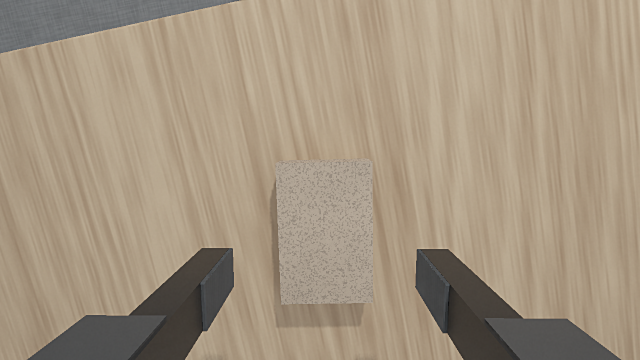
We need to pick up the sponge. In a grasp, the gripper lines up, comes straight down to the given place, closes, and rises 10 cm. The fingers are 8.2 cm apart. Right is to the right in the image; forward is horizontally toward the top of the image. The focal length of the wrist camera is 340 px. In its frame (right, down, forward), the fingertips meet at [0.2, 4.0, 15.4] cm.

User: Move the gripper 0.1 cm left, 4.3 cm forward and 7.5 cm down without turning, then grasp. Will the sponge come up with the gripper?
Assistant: Yes.

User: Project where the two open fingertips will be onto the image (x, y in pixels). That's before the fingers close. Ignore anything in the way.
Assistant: [260, 160] and [385, 160]

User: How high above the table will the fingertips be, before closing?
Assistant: 1.6 cm

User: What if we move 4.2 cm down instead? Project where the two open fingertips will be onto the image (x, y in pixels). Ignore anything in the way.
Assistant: [253, 239] and [396, 240]

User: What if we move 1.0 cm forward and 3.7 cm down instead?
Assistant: [250, 224] and [398, 224]
